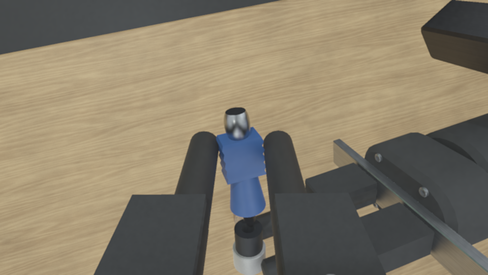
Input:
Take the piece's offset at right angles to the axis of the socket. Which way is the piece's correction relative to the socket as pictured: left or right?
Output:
Left

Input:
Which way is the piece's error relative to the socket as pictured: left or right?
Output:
Right

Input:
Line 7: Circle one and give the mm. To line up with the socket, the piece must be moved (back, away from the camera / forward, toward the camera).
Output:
Forward, toward the camera, 2.1 mm

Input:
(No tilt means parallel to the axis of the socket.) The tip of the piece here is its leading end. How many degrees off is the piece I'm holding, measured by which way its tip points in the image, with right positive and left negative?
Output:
4.1°

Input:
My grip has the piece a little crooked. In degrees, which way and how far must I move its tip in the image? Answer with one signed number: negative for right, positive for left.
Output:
4.1°

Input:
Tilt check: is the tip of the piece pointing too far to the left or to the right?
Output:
right
